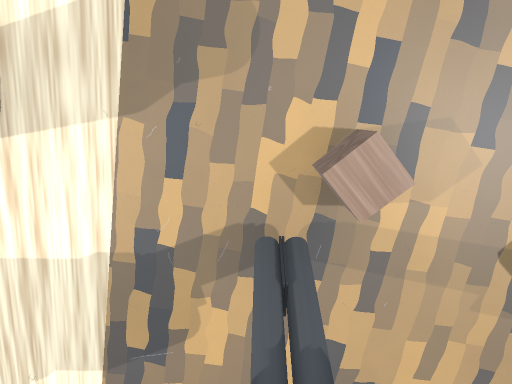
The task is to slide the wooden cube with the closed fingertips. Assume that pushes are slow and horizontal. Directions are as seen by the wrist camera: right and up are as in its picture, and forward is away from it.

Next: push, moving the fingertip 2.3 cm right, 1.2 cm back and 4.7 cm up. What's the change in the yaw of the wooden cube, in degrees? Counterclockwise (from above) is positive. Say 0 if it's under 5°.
-40
